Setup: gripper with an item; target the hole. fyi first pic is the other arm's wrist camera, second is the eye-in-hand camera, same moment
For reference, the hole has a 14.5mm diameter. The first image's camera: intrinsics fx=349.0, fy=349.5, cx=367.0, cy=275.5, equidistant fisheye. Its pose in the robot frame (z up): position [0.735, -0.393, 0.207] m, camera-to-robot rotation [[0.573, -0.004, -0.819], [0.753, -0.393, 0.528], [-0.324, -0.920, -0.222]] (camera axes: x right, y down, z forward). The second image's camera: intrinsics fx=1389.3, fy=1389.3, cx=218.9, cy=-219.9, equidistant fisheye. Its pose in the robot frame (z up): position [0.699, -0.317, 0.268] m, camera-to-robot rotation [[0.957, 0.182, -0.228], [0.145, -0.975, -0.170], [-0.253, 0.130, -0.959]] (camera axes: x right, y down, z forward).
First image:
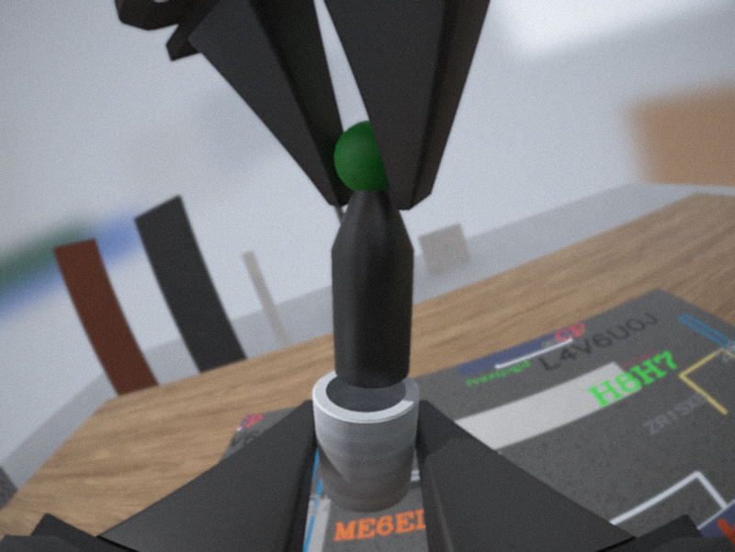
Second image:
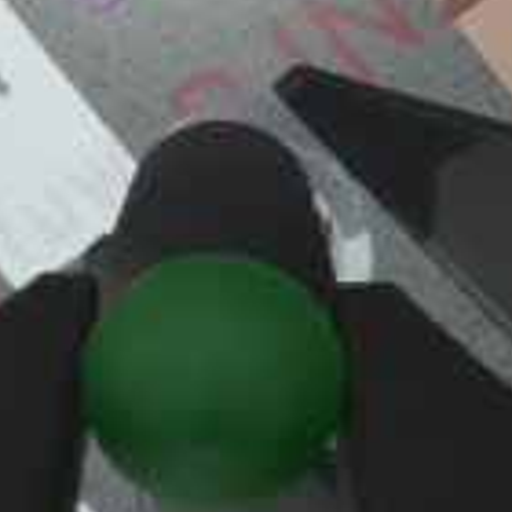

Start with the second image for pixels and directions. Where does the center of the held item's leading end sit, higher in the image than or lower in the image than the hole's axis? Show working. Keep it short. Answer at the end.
Leading end at (220, 210), hole at (250, 260)
Gap along the axis ≈ 1.2 mm
Pushed straight in, it lands at (220, 207)
Its miss has a component of 53.2 px up in the image
Scale that way ≈ 12.55 px/mm
Offset = 53.2 / 12.55 = 4.2 mm
So: higher
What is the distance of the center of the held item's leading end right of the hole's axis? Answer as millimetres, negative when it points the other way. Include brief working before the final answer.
Leading end at (220, 210), hole at (250, 260)
Gap along the axis ≈ 1.2 mm
Pushed straight in, it lands at (220, 207)
Its miss has a component of 30.5 px left
Scale that way ≈ 13.14 px/mm
Offset = 30.5 / 13.14 = 2.3 mm
So: -2.3
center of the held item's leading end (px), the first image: (372, 370)
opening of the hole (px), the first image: (366, 389)
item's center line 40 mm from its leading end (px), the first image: (372, 149)
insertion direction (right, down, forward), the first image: [0.00, 0.97, 0.24]
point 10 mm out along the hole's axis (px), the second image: (252, 296)
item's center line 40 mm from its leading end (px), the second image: (212, 392)
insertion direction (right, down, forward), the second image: [0.01, 0.09, 1.00]
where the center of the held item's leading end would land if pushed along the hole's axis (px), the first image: (372, 375)
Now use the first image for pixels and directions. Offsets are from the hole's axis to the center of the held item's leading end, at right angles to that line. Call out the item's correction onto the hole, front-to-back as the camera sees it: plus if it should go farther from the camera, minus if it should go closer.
-4.7 mm
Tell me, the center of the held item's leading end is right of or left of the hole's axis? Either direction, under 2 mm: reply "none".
none
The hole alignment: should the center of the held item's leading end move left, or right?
left
